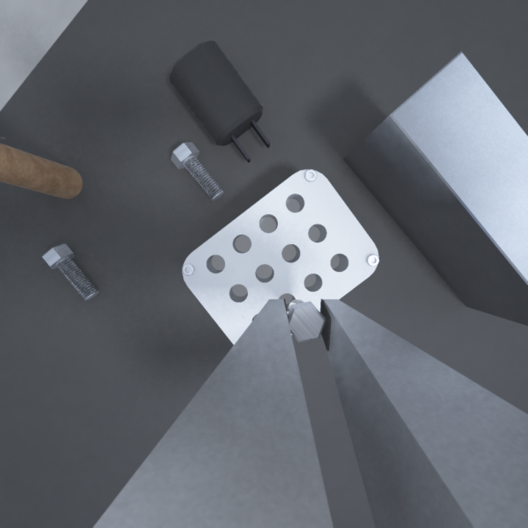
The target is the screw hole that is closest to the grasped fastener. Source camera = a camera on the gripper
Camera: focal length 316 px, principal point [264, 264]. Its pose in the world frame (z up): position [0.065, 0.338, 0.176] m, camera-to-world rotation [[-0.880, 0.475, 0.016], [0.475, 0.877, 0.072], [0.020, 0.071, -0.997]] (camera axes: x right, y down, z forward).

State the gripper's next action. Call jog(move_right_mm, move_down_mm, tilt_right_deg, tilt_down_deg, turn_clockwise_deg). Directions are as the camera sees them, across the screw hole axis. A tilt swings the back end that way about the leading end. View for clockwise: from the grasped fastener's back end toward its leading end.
jog(-3.5, -0.2, 1, 2, 0)

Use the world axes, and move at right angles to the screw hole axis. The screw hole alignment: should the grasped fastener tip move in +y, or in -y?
-y

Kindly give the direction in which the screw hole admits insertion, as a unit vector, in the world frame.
[0.00, 0.00, -1.00]

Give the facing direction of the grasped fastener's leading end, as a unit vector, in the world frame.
[-0.01, 0.04, -1.00]

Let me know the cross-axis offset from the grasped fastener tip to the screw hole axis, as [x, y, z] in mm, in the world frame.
[2.9, -1.8, 0.0]
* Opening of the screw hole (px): [287, 302]
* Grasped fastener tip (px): [297, 307]
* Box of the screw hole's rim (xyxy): [277, 293, 296, 311]
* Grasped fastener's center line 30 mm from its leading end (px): [305, 323]
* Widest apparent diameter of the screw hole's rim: 19 px
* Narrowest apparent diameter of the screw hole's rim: 18 px
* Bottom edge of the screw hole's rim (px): [286, 311]
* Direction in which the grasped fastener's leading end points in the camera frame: [0.00, -0.04, 1.00]

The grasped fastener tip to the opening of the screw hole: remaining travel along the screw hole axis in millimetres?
Hard to tell from nearly end-on: about 0 to 14 mm. A side view would help.
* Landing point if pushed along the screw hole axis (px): [294, 302]
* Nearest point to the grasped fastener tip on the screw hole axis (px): [289, 307]
